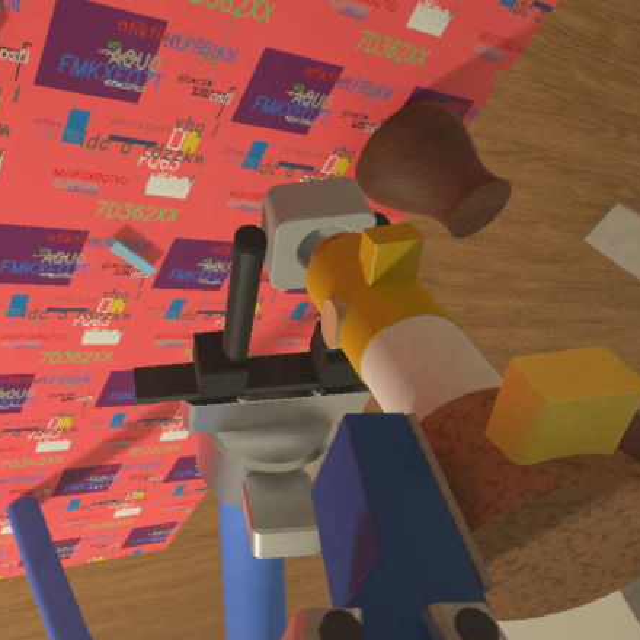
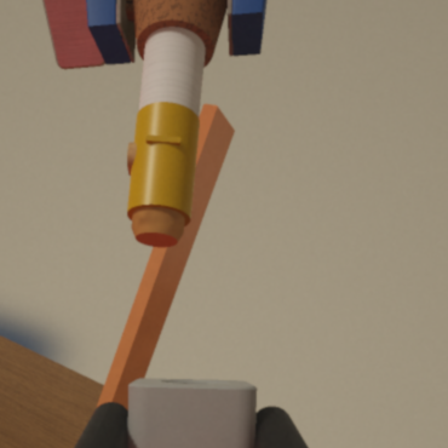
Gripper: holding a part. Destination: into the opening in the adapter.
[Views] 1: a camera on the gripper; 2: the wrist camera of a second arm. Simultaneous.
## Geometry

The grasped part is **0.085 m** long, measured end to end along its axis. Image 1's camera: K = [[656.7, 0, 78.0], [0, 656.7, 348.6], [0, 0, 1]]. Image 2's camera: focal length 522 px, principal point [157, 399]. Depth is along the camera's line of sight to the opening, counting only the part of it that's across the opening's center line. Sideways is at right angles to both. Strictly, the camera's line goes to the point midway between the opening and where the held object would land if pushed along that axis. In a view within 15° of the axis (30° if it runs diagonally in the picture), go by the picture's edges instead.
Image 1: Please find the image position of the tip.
[337, 256]

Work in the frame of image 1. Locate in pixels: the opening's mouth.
[325, 248]

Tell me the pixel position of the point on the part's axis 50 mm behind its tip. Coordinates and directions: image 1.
[437, 392]

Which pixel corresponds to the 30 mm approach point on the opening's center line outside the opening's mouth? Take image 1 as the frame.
[353, 311]

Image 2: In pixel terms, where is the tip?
[156, 240]

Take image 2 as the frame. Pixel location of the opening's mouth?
[195, 381]

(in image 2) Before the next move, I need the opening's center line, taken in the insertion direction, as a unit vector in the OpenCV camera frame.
[-0.02, 1.00, 0.09]

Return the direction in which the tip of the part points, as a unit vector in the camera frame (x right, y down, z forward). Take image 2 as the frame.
[-0.10, 0.99, -0.04]

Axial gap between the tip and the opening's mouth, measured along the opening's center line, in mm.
43.0 mm

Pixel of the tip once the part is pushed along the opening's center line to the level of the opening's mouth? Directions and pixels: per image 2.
[153, 375]

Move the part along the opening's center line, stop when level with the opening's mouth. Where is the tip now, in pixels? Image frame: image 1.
[296, 164]

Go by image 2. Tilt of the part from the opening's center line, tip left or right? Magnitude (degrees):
left, 4°

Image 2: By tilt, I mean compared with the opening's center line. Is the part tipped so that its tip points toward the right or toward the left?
Its tip points toward the left.

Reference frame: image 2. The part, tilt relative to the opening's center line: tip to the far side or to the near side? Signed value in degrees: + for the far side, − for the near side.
-8

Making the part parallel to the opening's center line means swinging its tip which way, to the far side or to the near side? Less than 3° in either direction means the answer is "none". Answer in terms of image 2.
far side

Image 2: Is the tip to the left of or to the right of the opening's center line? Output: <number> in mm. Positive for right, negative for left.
-12.1

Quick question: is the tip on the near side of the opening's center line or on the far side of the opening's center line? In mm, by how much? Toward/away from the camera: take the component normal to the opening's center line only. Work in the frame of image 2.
far side, 32.6 mm

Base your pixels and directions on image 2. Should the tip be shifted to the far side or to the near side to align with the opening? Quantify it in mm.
near side, 32.6 mm
